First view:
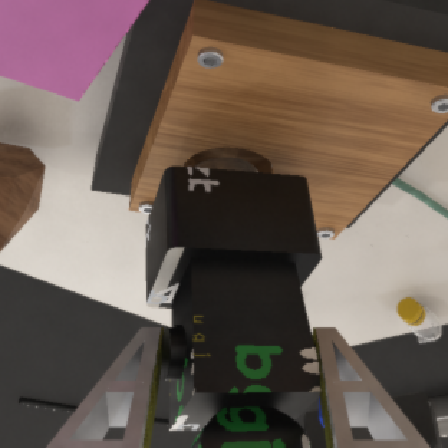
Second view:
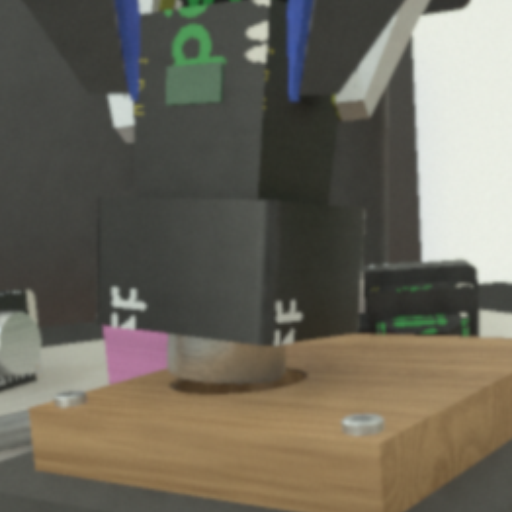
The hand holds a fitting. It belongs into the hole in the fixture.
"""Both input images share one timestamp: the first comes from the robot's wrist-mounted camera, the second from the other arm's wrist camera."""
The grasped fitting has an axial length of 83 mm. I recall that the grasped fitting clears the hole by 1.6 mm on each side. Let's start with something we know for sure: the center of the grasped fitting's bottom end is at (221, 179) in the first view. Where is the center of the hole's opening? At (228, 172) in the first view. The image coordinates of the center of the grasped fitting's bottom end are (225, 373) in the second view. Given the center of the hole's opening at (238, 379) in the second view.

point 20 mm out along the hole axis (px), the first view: (227, 235)
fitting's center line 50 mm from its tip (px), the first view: (238, 347)
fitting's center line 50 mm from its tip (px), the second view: (236, 107)
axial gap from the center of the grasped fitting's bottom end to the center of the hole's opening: 1 mm
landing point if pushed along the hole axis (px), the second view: (226, 381)
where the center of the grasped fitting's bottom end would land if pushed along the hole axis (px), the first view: (221, 174)
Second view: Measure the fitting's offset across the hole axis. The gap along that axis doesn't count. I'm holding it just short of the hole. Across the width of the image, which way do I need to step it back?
To the right.
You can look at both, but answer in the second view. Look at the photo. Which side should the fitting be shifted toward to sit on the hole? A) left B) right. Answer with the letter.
B
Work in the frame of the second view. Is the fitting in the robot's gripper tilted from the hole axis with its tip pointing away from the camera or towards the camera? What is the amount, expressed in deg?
towards, 1 deg
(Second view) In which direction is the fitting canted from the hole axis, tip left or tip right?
left
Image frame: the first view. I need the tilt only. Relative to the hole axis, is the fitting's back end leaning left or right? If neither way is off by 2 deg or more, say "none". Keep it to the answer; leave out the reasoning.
right
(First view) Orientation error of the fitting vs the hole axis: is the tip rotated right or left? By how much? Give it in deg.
left, 6 deg
